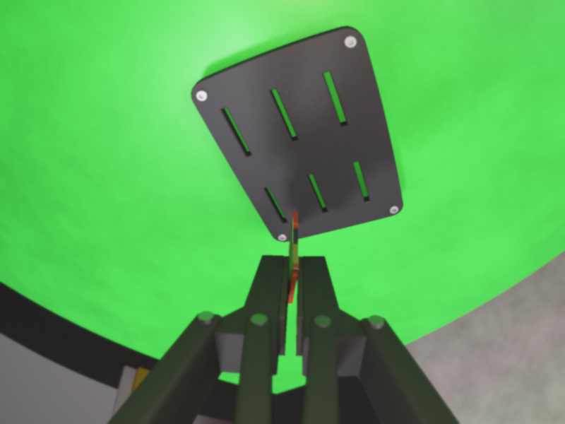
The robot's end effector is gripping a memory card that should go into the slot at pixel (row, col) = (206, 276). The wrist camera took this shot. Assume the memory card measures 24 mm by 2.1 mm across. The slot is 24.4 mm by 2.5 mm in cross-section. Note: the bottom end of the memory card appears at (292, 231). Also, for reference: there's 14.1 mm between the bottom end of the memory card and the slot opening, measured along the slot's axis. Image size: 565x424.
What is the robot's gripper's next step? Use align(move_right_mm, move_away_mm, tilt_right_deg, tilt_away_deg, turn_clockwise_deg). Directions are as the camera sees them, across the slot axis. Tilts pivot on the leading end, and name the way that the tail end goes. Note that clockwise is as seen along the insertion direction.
align(-8.6, -1.9, -1, 2, -26)
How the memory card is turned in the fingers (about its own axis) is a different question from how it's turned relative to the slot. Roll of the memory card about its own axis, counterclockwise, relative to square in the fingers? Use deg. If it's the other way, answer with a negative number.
-5
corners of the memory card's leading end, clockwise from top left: (292, 211), (297, 211), (292, 248), (288, 248)
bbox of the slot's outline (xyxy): [263, 187, 287, 223]
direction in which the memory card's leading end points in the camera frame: [0.00, -0.65, 0.76]
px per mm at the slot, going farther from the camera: 1.5
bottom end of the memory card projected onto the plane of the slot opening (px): (293, 210)
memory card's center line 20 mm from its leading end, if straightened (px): (291, 265)
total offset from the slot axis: 8.8 mm
